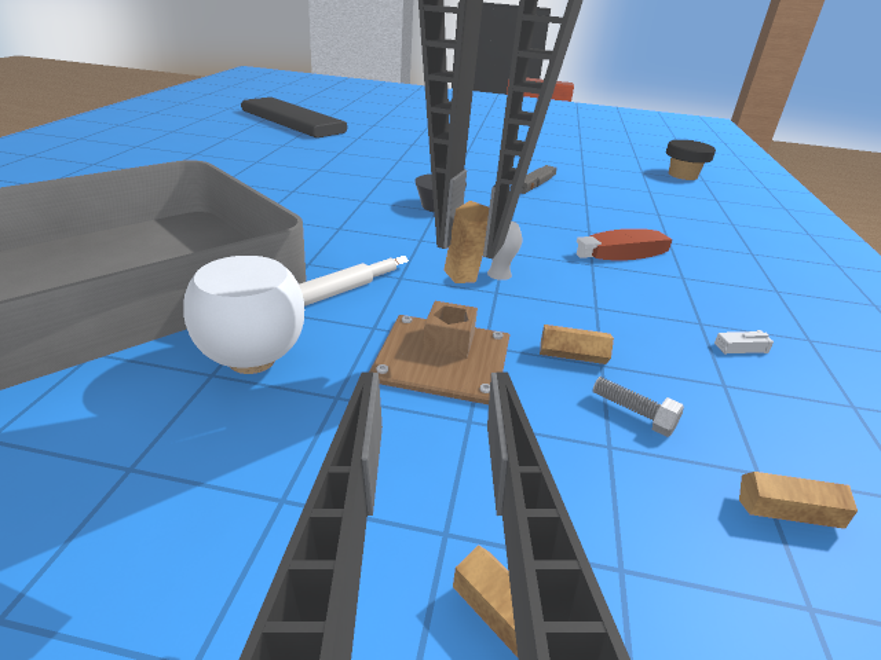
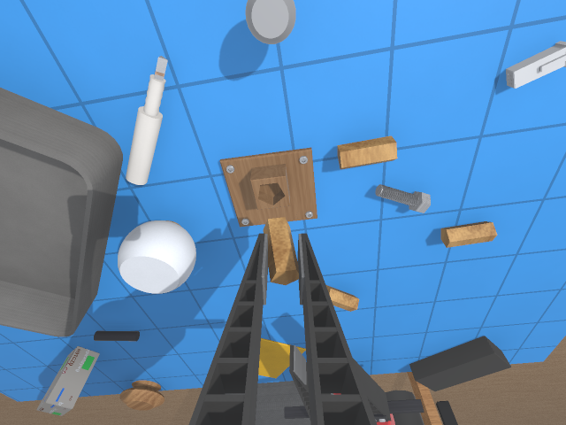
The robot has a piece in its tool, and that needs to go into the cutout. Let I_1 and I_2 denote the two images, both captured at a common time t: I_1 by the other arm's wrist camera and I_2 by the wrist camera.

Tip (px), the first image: (461, 272)
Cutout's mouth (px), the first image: (451, 314)
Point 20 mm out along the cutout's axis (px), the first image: (455, 275)
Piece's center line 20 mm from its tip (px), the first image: (470, 234)
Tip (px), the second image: (276, 225)
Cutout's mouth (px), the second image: (270, 193)
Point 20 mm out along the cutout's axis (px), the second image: (269, 215)
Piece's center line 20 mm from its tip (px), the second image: (282, 257)
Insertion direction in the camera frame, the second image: [-0.01, -0.61, 0.79]
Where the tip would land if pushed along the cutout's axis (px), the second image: (276, 199)
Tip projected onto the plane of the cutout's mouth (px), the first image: (456, 320)
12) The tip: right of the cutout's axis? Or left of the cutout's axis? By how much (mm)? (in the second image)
3.7 mm right
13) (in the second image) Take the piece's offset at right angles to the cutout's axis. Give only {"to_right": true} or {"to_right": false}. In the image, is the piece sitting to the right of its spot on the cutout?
{"to_right": true}
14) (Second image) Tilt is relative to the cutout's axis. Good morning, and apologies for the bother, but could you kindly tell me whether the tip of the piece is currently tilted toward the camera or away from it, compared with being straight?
Toward
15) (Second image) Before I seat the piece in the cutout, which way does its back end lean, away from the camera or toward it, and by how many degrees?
Away from the camera, by 11 degrees.
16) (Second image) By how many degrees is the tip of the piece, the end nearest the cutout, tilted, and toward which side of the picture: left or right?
9° to the left
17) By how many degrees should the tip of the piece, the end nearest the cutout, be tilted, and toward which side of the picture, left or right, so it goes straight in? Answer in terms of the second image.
9° to the right
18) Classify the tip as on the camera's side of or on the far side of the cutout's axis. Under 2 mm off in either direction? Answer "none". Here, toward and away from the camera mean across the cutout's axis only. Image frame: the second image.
Far side
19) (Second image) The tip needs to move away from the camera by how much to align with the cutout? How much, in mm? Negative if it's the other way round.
-3.8
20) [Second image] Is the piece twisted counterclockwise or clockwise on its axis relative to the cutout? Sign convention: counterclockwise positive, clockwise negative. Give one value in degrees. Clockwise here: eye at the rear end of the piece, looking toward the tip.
-8
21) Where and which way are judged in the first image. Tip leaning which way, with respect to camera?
Away from the camera.
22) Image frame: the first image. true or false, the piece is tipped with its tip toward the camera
false
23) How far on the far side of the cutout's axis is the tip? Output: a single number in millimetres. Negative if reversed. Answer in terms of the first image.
-4.8
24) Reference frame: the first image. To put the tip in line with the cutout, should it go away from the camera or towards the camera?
Away
